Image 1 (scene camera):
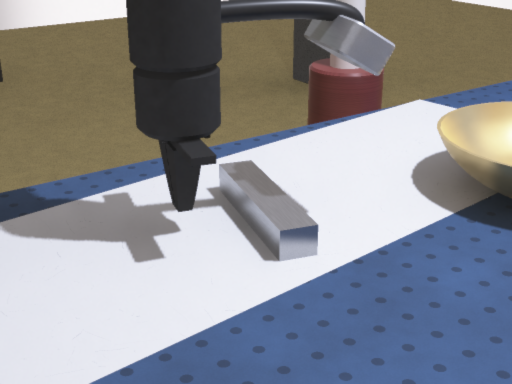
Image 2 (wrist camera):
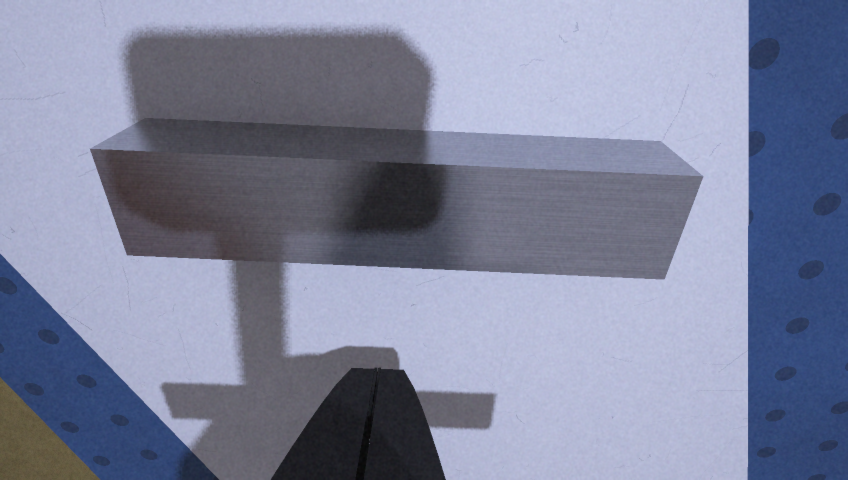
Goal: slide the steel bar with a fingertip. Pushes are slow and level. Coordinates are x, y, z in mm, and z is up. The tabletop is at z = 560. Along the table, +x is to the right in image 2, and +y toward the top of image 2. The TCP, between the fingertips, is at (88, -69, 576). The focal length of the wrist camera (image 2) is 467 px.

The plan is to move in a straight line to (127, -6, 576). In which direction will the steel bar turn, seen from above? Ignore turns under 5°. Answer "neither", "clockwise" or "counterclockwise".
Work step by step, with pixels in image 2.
The push goes from (378, 378) to (531, 189).
In image 2, it goes mostly up.
The center of mass is at (399, 197). Projected to the push's height, it's at (398, 205).
The push's line passes right of the center of mass.
Pushing up, right of the center of mass, turns it counterclockwise.
Answer: counterclockwise
